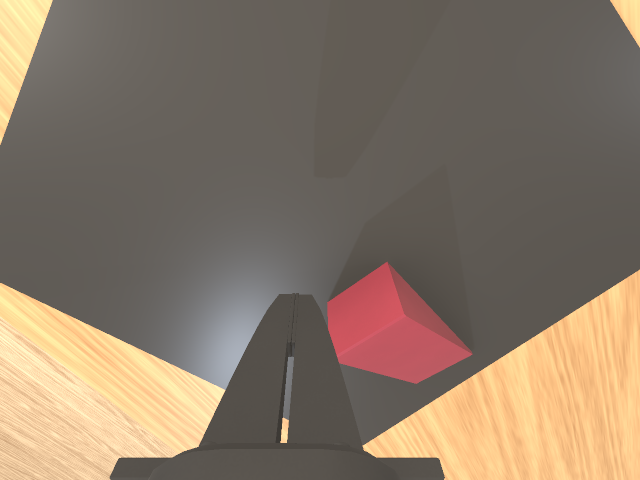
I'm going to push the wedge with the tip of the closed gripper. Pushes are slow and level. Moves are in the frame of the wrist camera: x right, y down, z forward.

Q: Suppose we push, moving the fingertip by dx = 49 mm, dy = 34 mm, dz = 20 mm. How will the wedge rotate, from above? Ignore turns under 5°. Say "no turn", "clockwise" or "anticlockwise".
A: no turn
